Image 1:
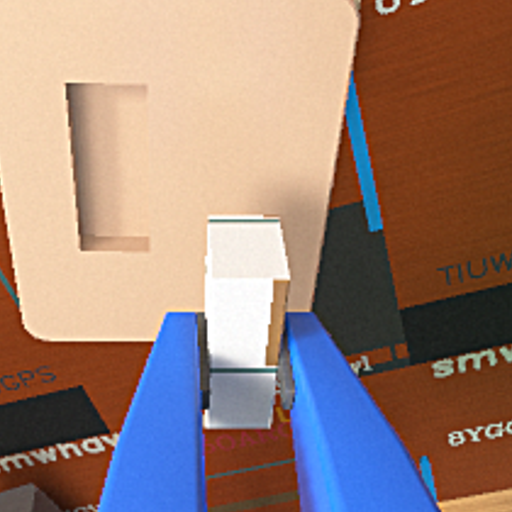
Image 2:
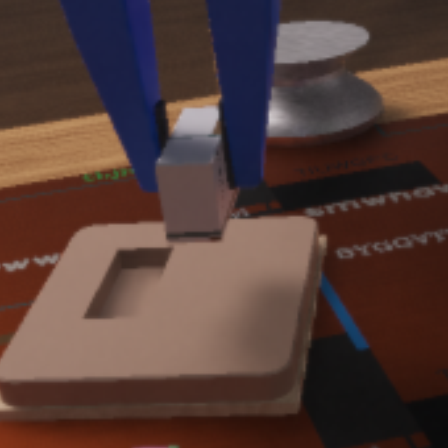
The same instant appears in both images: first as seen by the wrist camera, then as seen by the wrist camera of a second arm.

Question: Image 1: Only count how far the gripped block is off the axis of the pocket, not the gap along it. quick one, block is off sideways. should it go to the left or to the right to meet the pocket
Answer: to the left

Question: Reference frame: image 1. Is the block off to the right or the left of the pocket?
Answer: It's off to the right.

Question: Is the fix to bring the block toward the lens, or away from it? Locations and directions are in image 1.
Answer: Toward the lens, 13 mm.
